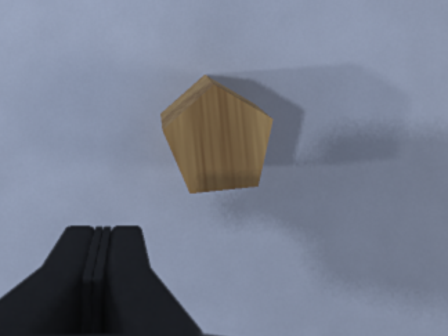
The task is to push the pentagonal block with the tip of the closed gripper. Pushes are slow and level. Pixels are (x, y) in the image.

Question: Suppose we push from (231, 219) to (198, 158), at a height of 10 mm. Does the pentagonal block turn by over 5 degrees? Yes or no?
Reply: Yes

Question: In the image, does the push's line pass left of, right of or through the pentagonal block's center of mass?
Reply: Left of it

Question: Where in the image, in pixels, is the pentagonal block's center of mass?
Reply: (214, 132)
